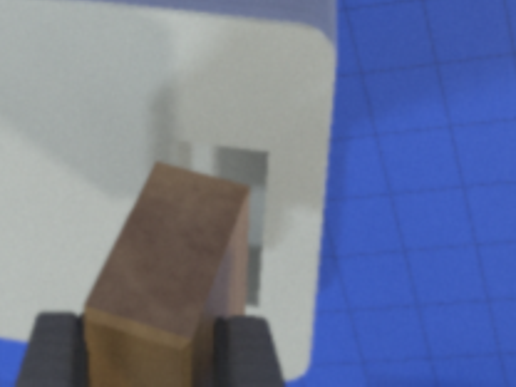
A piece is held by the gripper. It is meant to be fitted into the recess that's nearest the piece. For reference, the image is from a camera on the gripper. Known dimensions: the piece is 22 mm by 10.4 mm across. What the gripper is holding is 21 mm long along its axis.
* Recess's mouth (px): (214, 225)
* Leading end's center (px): (203, 245)
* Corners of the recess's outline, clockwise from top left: (168, 139), (268, 151), (258, 307), (164, 293)
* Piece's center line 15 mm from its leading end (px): (156, 361)
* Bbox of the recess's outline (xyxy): [164, 139, 268, 307]
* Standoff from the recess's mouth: 9.9 mm
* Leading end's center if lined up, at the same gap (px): (204, 289)
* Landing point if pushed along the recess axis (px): (213, 184)

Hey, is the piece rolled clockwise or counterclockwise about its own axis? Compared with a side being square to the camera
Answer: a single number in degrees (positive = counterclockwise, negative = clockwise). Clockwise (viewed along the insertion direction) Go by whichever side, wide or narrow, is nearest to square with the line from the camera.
15

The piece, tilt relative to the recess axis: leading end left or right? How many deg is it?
Right, 10 deg

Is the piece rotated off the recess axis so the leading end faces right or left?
Right

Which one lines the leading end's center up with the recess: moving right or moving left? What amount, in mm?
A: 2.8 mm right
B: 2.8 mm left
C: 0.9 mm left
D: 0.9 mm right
D

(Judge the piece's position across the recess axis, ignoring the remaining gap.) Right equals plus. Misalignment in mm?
-0.9 mm

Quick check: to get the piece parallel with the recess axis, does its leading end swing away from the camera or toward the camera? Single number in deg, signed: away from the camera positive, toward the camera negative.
5

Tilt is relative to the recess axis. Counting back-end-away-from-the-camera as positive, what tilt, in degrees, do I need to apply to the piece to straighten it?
-5 degrees

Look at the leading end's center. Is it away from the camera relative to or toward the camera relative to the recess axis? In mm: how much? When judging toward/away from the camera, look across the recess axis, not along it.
Toward, 6.0 mm

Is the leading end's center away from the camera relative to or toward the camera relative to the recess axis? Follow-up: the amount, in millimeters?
Toward, 6.0 mm
